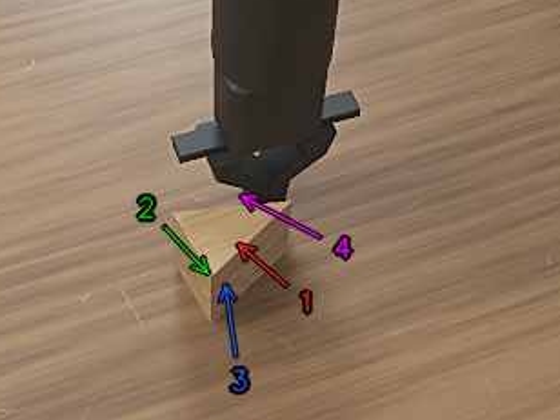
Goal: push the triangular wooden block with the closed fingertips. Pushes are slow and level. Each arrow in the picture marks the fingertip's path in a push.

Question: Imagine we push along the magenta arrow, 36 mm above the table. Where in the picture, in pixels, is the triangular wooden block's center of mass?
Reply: (224, 254)

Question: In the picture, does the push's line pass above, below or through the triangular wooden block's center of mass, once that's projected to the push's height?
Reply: Above it

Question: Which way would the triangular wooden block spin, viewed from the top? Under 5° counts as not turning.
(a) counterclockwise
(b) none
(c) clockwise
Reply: a
